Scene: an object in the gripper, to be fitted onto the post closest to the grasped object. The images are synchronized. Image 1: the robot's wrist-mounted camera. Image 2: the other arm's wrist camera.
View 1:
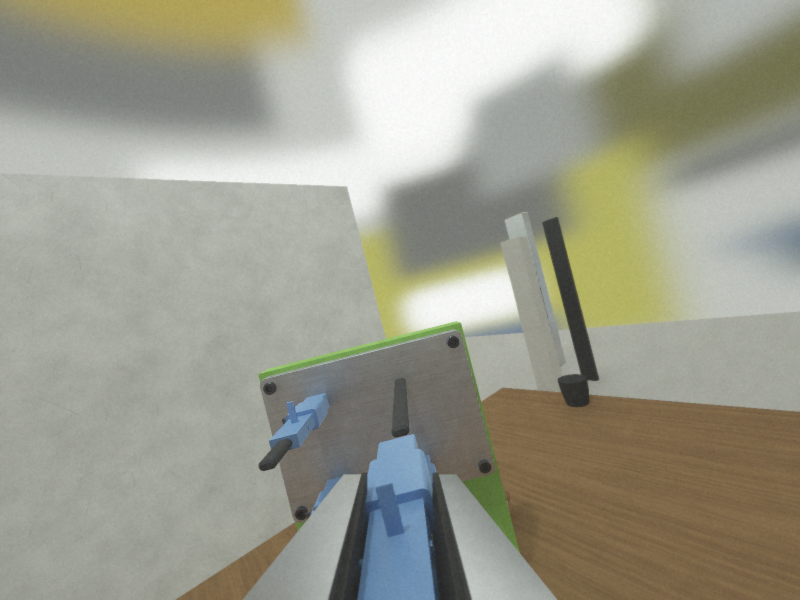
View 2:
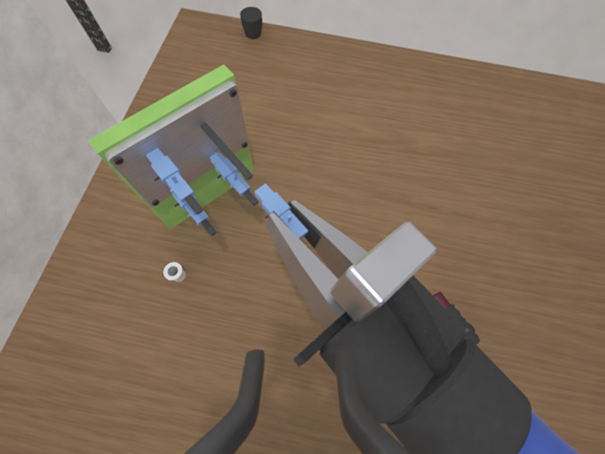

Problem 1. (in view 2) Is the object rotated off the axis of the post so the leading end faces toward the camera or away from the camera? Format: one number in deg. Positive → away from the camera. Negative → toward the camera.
-0.2

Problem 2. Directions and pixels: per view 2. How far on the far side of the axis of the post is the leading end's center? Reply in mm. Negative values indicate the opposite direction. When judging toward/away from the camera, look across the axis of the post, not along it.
0.0

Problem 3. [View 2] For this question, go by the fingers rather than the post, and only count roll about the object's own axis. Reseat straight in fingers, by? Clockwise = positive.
+14.3°

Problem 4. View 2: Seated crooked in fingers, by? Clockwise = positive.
-14.3°

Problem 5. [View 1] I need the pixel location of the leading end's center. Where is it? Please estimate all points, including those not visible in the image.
(399, 451)

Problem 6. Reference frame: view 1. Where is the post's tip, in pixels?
(400, 432)

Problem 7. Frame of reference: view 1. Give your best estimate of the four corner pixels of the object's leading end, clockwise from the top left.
(378, 442), (414, 433), (421, 460), (385, 469)

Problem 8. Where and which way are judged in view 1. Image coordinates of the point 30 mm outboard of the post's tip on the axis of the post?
(400, 487)

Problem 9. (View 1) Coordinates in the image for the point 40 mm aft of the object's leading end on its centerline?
(399, 576)

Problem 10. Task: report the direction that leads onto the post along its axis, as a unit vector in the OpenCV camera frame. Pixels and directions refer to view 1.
[0.00, 0.00, 1.00]

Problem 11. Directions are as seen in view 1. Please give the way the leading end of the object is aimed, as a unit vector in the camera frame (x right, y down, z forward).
[0.00, 0.00, 1.00]

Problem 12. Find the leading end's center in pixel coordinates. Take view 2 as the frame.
(260, 189)

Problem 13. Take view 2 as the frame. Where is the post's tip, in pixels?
(250, 178)

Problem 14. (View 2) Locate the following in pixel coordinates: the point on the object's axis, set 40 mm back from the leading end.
(294, 228)

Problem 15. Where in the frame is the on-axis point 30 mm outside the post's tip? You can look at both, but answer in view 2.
(275, 205)

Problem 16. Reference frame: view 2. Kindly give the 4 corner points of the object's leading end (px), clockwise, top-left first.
(254, 191), (265, 183), (266, 188), (255, 196)

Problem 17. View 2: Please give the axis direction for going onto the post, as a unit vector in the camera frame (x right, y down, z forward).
[-0.64, -0.72, 0.26]

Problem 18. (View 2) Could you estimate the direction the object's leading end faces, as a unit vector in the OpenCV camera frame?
[-0.64, -0.72, 0.26]

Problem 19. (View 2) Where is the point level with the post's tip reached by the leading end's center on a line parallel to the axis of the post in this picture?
(250, 178)

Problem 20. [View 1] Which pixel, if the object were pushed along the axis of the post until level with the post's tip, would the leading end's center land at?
(399, 432)
